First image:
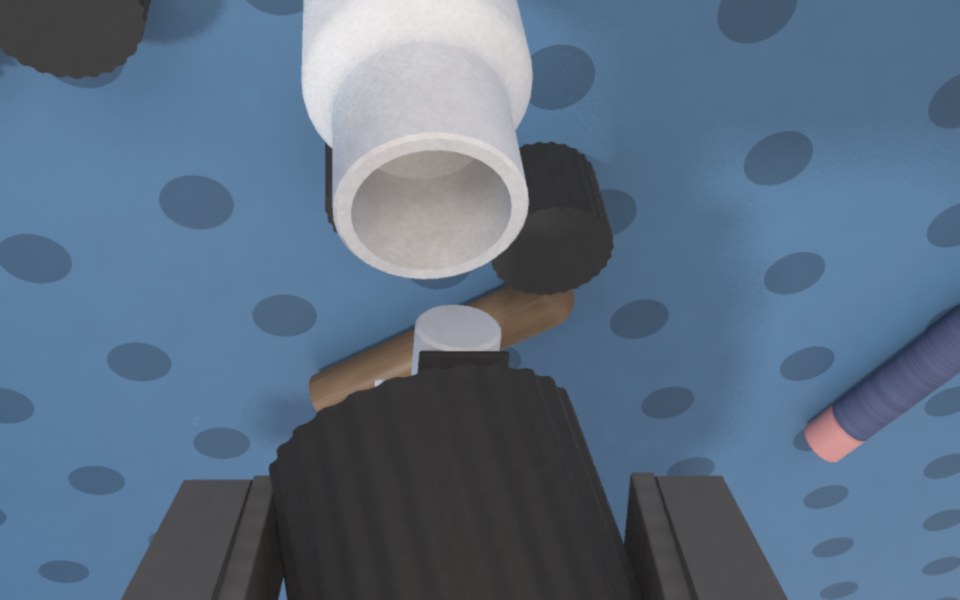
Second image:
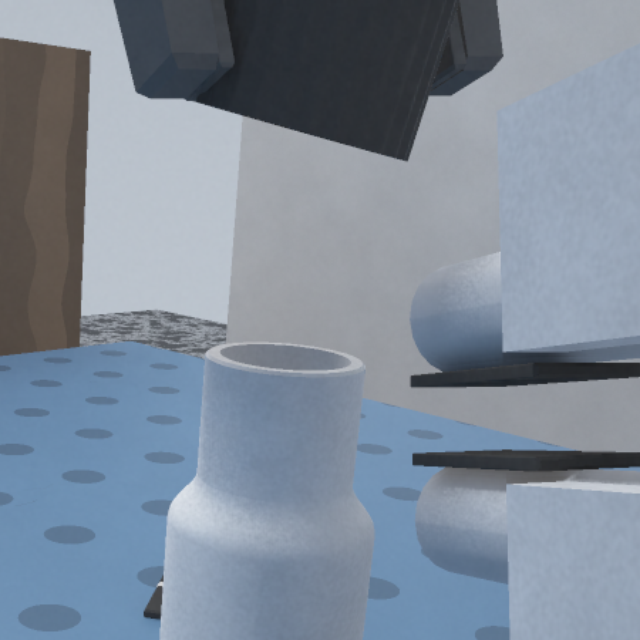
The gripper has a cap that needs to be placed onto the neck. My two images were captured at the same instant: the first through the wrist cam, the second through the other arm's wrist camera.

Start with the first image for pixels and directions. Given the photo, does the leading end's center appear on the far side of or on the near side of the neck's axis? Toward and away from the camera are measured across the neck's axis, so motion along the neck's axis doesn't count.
far side

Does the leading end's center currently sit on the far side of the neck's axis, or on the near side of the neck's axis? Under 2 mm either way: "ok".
far side

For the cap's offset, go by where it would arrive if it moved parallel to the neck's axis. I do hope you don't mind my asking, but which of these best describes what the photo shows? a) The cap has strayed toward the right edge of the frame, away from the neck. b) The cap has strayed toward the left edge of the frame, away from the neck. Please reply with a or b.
b

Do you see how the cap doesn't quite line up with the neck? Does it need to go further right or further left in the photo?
It needs to go further right.

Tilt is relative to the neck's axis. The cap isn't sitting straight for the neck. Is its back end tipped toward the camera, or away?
Away

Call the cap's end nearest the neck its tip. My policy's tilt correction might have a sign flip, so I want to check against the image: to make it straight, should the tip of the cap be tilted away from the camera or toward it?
The tip should be tilted away from the camera.

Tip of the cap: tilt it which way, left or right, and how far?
9.0° to the right

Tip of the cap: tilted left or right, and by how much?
Left by 9.0°
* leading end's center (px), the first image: [424, 450]
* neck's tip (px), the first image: [431, 213]
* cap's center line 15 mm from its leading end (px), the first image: [462, 596]
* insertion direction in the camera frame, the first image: [-0.10, -0.74, 0.67]
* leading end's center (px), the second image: [296, 130]
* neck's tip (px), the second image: [285, 356]
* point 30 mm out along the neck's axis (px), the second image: [304, 142]
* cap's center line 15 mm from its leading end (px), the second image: [330, 14]
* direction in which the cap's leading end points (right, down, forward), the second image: [-0.26, 0.92, 0.28]
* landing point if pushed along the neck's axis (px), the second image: [276, 361]
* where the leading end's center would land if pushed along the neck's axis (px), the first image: [407, 231]
